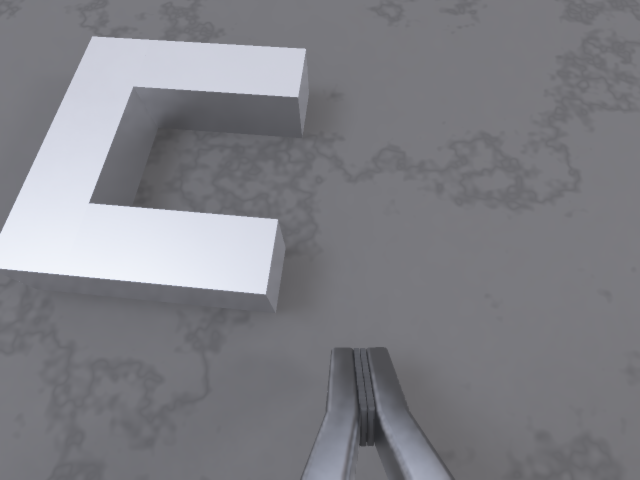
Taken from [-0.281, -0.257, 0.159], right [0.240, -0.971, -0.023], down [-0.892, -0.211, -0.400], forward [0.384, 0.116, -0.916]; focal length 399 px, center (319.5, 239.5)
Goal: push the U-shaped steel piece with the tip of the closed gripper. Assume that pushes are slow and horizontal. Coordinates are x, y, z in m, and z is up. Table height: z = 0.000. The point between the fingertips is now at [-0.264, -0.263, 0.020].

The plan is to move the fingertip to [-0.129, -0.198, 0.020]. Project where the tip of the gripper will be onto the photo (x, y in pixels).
[283, 47]

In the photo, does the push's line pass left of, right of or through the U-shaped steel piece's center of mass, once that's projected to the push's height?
Right of it

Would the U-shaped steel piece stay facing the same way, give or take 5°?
No.

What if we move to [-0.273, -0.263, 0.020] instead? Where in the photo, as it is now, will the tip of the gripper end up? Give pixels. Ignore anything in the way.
[353, 392]

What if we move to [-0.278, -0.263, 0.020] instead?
[350, 410]
